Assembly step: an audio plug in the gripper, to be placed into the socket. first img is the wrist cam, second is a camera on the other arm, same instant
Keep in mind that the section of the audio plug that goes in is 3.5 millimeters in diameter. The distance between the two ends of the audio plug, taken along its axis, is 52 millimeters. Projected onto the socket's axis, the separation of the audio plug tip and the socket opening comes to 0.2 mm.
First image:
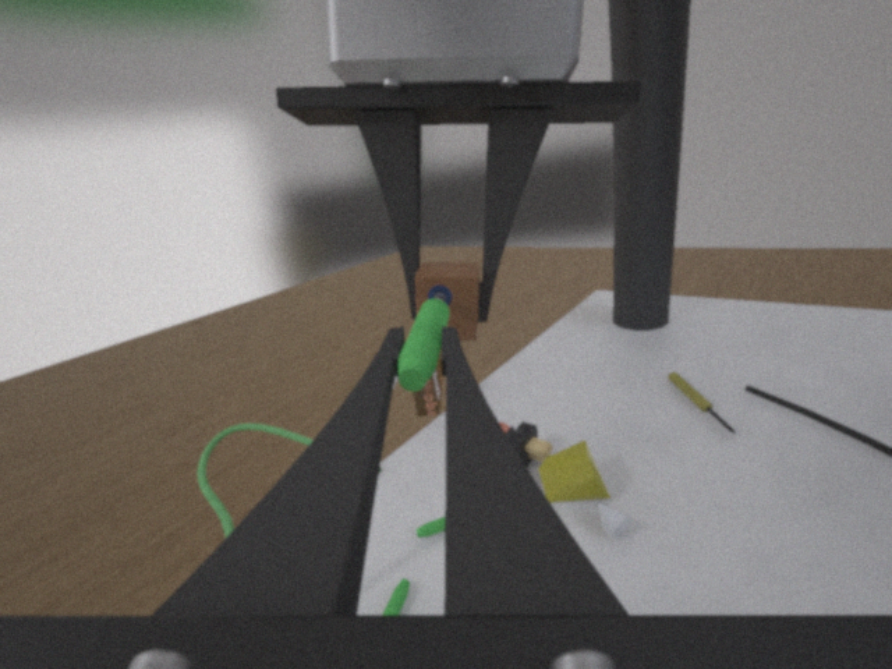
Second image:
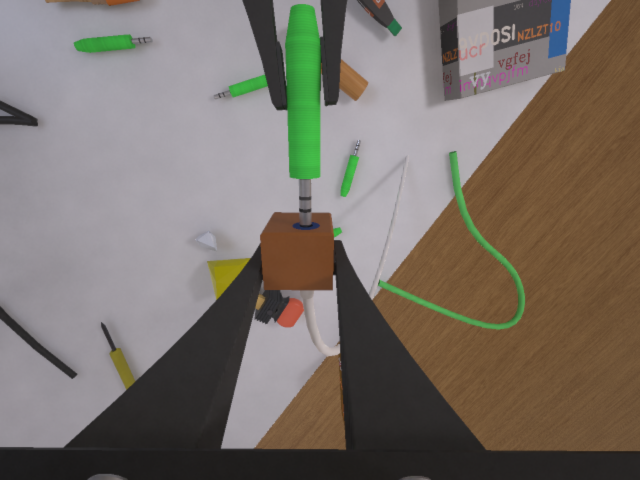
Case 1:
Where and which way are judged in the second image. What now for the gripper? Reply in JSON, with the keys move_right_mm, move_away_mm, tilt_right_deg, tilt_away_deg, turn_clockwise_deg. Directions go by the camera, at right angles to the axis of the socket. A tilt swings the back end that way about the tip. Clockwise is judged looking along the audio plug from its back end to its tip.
{"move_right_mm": 0.2, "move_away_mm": 0.0, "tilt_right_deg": 0, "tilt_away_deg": 0, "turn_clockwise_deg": 0}
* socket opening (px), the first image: (439, 296)
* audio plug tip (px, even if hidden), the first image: (440, 297)
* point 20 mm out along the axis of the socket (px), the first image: (431, 320)
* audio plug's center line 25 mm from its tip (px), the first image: (429, 327)
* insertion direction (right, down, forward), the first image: [0.10, -0.41, 0.91]
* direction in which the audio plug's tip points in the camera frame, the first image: [0.10, -0.41, 0.91]
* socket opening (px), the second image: (306, 225)
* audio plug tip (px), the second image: (305, 225)
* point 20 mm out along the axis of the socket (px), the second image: (305, 154)
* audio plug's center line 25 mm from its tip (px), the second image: (304, 134)
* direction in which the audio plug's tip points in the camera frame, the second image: [0.00, 0.94, 0.35]
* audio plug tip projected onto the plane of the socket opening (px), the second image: (305, 225)
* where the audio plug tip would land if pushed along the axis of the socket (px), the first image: (440, 296)
